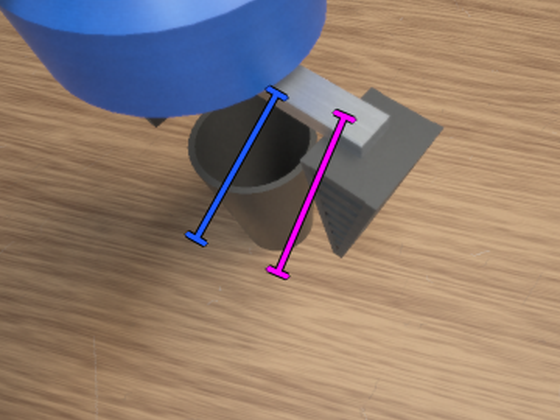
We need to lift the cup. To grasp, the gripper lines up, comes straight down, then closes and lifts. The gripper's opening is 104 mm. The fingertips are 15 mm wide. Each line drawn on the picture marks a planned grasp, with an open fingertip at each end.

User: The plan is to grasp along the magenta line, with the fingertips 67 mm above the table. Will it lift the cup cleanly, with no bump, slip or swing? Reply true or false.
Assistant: false
